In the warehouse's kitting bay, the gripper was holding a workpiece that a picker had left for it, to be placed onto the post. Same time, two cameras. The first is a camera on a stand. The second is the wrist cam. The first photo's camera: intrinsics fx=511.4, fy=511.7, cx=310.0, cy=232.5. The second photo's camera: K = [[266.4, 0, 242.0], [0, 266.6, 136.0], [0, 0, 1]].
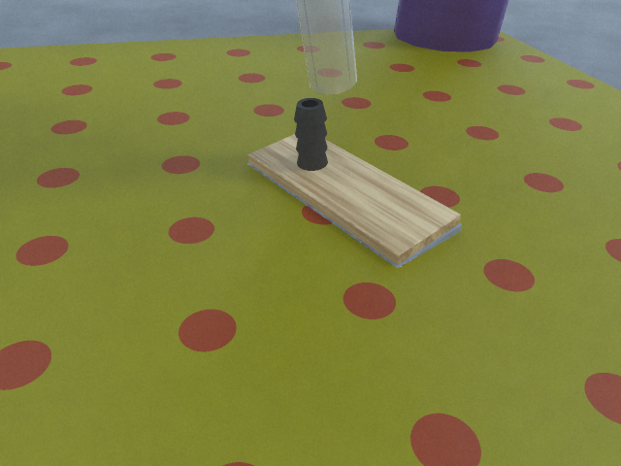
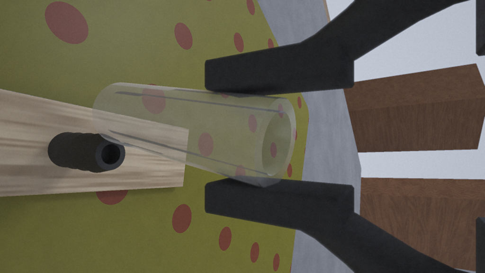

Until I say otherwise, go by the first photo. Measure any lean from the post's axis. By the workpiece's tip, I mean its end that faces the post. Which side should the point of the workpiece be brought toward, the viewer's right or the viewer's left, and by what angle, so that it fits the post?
The viewer's left, 6°
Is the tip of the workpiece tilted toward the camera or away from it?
away
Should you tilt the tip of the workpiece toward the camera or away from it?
toward
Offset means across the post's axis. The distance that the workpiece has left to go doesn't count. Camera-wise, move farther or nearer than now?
Nearer
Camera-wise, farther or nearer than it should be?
Farther
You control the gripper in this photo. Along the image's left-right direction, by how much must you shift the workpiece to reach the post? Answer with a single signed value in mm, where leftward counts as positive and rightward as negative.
+9.3 mm
